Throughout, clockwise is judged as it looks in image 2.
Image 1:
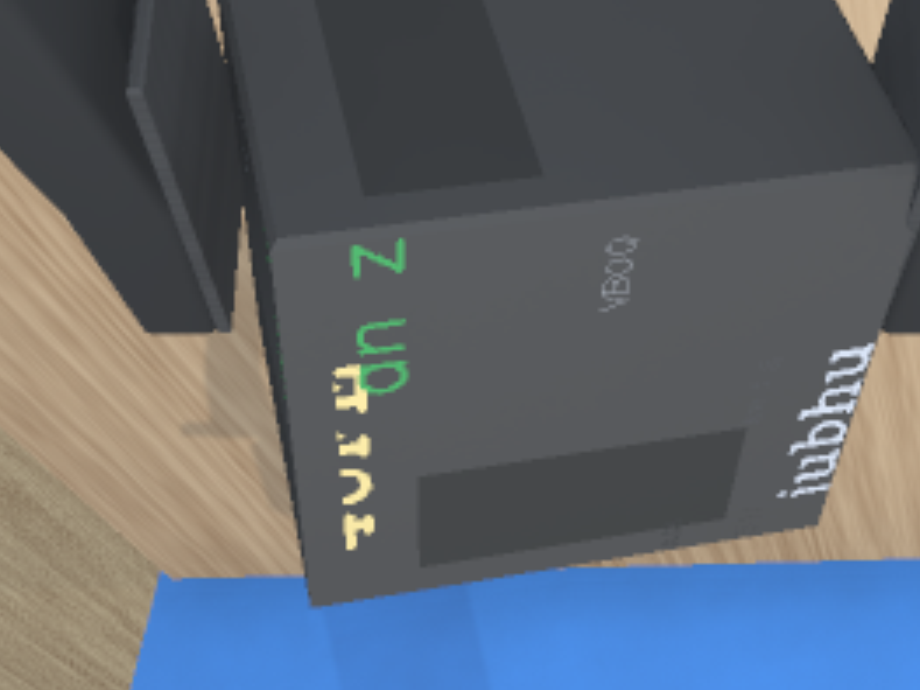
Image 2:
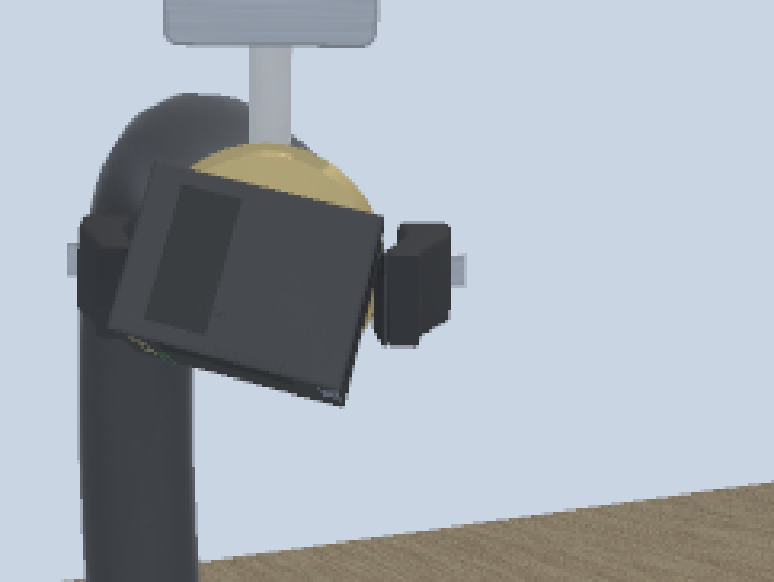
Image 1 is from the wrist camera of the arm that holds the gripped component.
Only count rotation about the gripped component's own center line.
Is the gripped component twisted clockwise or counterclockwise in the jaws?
clockwise
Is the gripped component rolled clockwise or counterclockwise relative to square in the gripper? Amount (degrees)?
13° clockwise
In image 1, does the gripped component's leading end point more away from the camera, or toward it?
away
